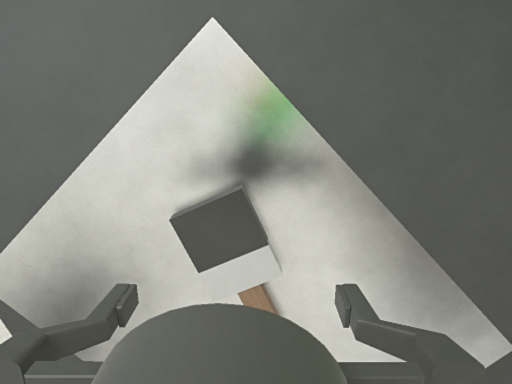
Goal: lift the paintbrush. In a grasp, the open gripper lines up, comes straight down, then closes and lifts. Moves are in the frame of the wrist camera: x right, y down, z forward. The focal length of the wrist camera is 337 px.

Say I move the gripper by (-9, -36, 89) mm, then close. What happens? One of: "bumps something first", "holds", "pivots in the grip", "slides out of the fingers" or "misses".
slides out of the fingers
